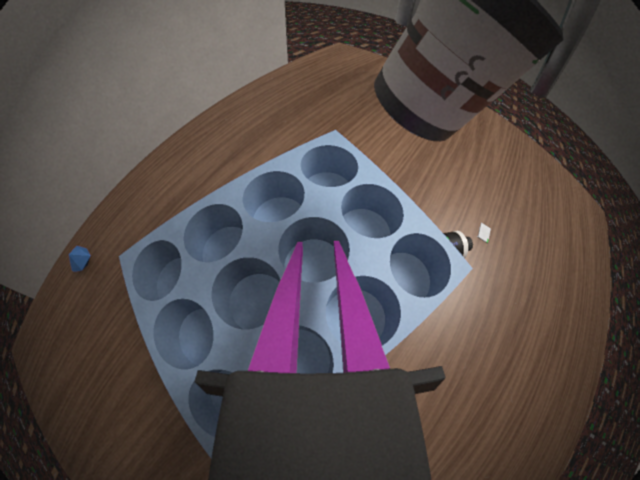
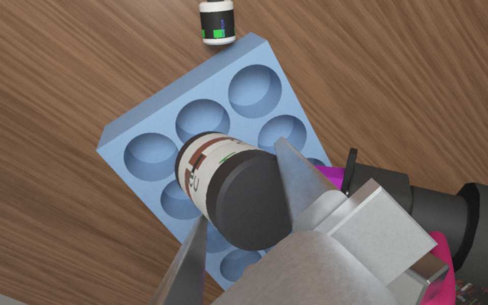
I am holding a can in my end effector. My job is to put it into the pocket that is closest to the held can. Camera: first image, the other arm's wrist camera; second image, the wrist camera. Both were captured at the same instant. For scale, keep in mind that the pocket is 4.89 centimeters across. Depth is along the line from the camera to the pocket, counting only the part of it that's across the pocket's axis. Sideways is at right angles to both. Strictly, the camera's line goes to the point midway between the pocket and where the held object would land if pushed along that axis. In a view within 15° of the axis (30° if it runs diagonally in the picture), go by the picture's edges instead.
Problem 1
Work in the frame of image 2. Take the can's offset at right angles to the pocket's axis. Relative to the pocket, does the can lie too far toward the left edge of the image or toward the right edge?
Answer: It lies too far toward the left edge.
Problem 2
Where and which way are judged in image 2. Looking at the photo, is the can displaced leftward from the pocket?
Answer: Yes
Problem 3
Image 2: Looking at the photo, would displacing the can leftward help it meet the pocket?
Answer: No
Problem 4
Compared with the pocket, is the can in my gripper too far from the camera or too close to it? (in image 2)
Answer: It's too close to the camera.
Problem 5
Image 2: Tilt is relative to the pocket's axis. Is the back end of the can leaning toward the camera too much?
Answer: Yes
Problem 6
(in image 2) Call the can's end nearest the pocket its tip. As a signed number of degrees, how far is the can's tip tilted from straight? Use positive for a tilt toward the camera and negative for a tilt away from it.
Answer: -9°
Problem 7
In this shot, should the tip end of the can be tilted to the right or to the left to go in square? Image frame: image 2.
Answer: It should be tilted to the right.
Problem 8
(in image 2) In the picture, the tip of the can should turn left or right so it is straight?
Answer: right
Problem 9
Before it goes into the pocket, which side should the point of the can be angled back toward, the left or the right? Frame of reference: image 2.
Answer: It should be angled back toward the right.
